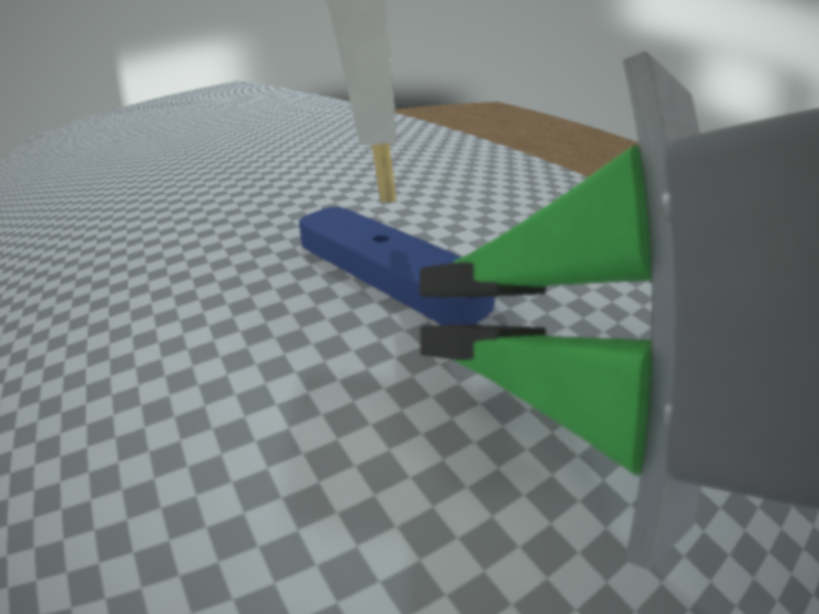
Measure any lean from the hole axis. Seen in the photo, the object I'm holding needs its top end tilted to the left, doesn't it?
No
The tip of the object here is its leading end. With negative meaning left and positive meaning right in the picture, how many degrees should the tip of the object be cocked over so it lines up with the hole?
-6°
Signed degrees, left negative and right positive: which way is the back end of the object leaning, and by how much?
-6°
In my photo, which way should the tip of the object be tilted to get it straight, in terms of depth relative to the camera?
Toward the camera
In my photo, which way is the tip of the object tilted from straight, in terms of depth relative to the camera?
Away from the camera
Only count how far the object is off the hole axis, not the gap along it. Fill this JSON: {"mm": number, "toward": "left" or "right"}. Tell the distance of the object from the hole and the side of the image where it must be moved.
{"mm": 3.4, "toward": "left"}
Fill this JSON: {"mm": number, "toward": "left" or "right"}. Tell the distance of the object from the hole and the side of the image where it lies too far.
{"mm": 3.4, "toward": "right"}
